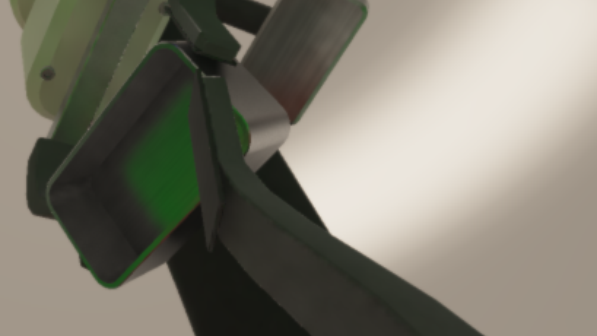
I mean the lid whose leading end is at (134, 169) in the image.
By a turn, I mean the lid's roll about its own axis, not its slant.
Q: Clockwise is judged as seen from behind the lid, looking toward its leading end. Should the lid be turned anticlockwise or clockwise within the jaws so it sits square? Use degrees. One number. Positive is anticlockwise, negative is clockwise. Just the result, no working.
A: -12
